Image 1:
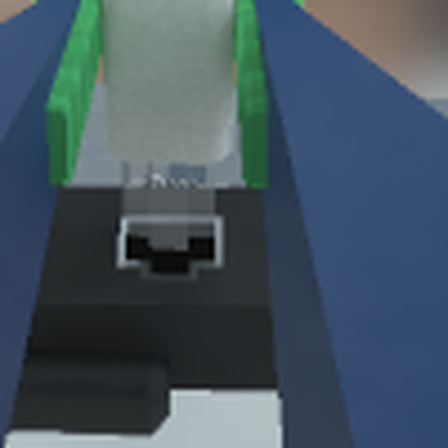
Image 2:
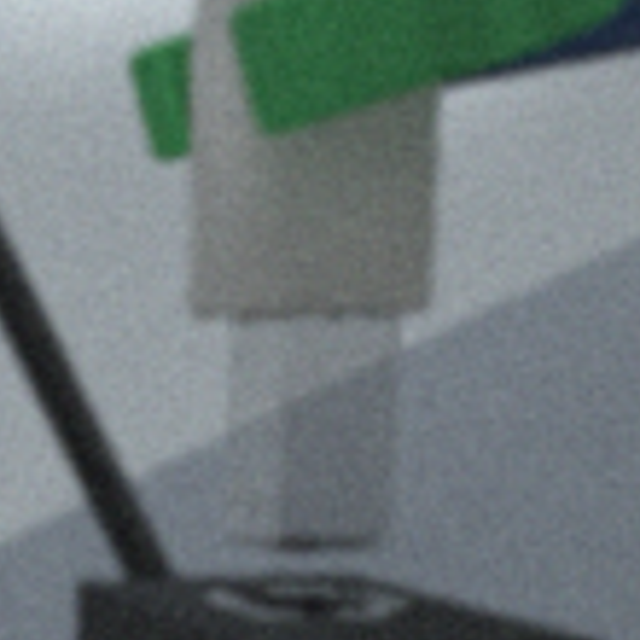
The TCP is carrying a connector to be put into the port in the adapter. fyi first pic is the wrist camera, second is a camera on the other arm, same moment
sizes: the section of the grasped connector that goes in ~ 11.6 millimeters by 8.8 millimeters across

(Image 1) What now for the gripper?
It's lined up and straight, so slide it straight in.
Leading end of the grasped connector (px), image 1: (170, 219)
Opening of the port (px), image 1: (170, 241)
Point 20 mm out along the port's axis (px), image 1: (169, 124)
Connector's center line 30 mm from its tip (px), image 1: (168, 33)
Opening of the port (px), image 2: (297, 603)
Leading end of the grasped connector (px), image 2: (298, 543)
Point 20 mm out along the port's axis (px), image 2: (306, 301)
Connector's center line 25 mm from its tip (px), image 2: (310, 159)
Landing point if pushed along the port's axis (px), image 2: (297, 603)
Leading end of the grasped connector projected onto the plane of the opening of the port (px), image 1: (170, 241)
